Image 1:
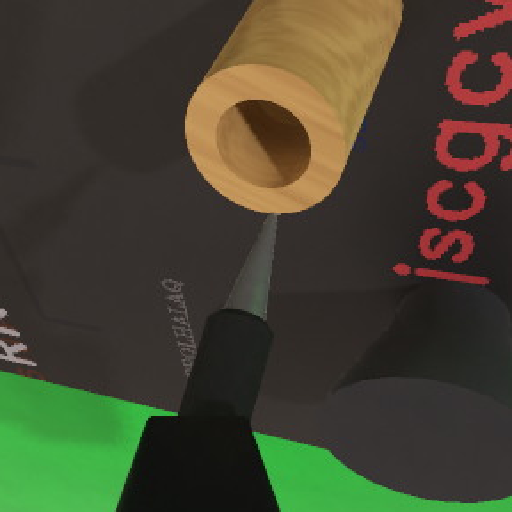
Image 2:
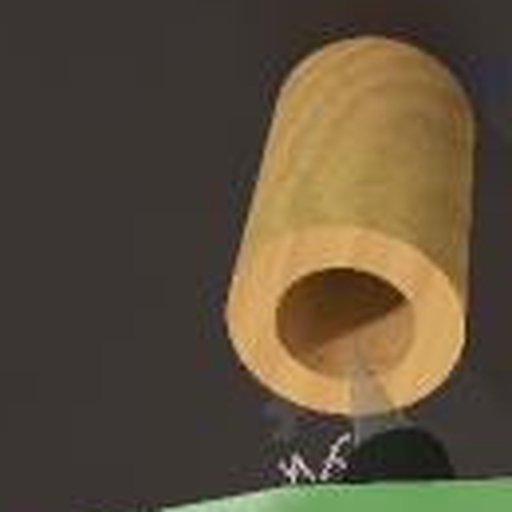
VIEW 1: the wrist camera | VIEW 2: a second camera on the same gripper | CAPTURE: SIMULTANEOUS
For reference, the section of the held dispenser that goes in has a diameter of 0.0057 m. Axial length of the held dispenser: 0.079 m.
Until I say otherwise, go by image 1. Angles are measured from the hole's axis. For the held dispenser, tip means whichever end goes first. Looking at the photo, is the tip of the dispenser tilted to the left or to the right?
To the left.
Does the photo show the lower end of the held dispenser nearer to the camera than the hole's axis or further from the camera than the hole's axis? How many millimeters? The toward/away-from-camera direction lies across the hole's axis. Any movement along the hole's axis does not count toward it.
0.2 mm further
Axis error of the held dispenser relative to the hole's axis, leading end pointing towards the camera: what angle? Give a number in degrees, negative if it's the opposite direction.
+15.4
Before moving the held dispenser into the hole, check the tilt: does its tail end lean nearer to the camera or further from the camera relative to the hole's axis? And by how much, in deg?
15.4° further
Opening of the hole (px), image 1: [262, 146]
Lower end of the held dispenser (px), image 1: [273, 214]
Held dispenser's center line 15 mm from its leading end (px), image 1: [243, 318]
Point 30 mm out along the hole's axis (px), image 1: [182, 303]
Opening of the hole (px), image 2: [346, 325]
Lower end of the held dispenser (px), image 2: [353, 355]
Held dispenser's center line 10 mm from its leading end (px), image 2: [378, 423]
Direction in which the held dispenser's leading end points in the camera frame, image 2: [-0.28, -0.60, 0.75]
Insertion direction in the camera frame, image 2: [0.02, -0.66, 0.75]
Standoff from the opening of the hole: 10.5 mm
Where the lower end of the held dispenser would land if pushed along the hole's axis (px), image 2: [362, 284]
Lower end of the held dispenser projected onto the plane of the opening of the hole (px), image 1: [296, 164]
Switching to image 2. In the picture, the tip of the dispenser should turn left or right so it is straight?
right
